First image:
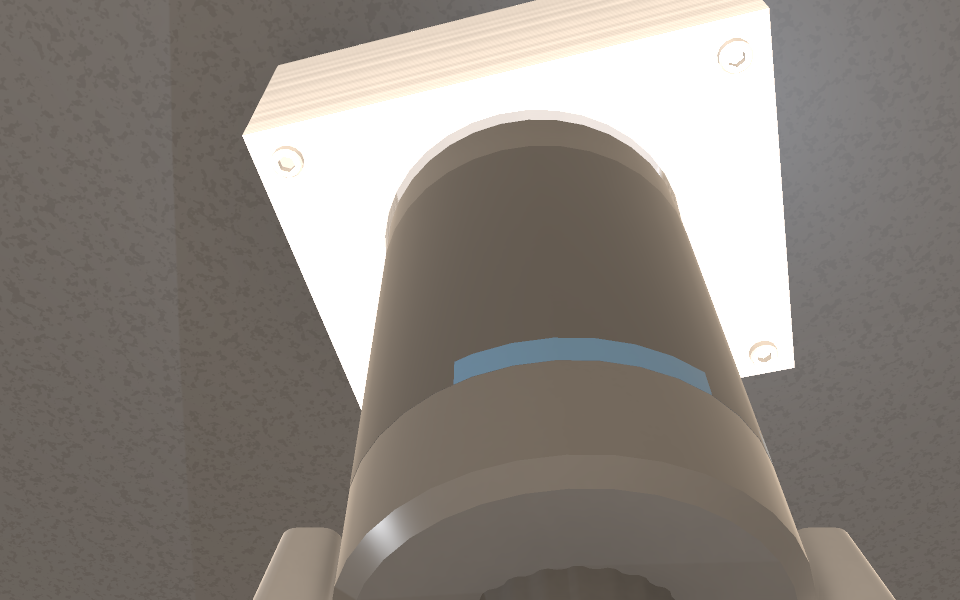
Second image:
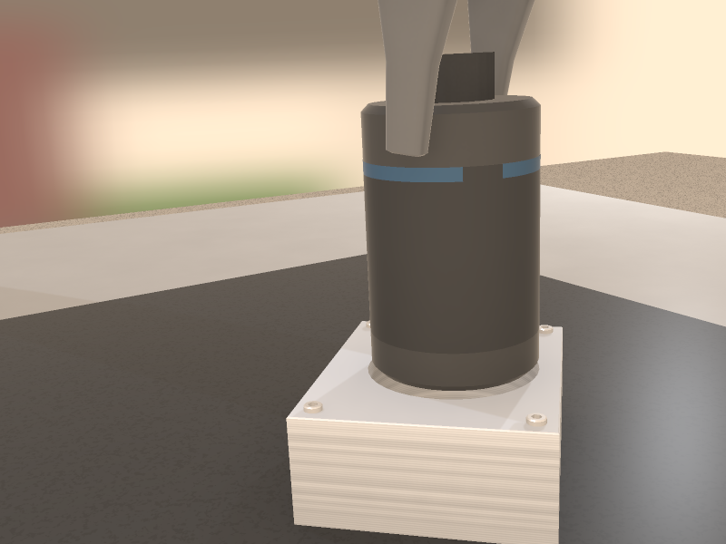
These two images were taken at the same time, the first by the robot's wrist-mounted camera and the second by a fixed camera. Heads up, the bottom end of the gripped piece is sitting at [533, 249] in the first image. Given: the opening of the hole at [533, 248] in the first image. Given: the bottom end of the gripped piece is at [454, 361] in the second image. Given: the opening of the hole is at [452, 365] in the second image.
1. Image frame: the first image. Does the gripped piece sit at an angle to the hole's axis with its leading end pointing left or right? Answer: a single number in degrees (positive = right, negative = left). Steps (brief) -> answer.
Leading end at [533, 249]
50 mm back along its center line: [555, 467]
If it were straight, that would be at [554, 468]
The difference has a component of 1.1 px right
At about 8.35 px/mm, that's 1.1 / 8.35 = 0.1 mm
Its tail end leans asin(0.1 / 50) = 0° that way
Final answer: 0

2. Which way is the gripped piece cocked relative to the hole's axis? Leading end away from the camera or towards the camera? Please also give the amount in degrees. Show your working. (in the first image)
If it were straight, the gripped piece would be seen about 32° from end-on
It's seen about 32° from end-on
Its tail end leans 32 - 32 = 0°
Final answer: 0 deg

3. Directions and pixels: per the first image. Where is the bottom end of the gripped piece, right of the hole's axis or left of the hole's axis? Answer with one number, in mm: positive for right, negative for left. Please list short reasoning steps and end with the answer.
Leading end at [533, 249], hole at [533, 248]
Gap along the axis ≈ 1.4 mm
Pushed straight in, it lands at [533, 245]
Its miss has a component of 0.7 px right
Scale that way ≈ 6.01 px/mm
Offset = 0.7 / 6.01 = 0.1 mm
Final answer: +0.1

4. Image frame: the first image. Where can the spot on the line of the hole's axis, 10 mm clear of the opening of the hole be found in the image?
[536, 281]

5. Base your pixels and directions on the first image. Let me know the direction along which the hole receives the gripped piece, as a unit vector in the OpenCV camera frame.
[0.00, -0.57, 0.82]

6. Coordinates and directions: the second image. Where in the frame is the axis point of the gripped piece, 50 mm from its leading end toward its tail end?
[451, 190]

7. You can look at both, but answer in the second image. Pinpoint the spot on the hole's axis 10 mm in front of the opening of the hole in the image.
[451, 333]

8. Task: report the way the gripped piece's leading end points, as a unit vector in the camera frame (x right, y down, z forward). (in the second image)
[0.05, 0.97, 0.25]

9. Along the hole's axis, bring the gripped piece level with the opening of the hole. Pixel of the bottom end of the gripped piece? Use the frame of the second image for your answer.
[454, 366]
